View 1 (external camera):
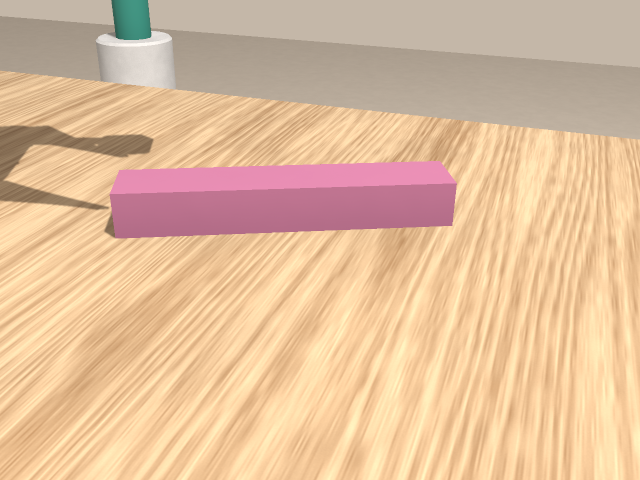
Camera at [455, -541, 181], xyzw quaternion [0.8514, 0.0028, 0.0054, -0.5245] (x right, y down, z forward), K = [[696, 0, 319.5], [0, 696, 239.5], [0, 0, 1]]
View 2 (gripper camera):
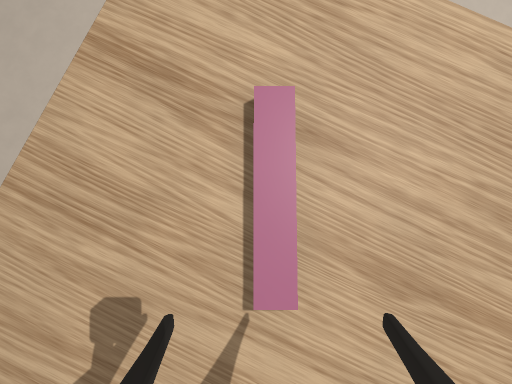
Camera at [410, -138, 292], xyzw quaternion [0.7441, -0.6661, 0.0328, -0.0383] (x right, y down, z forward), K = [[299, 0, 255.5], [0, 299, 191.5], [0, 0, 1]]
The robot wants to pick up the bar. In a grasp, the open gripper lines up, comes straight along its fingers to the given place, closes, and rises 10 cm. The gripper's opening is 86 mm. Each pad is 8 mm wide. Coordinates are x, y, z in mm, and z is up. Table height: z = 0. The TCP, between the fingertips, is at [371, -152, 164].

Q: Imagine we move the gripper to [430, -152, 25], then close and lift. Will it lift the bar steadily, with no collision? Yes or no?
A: Yes

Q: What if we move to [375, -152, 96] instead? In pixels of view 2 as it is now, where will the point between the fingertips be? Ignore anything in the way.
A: [271, 279]

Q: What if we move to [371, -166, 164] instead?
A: [312, 324]

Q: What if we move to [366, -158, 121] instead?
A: [283, 303]

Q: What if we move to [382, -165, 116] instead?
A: [296, 276]
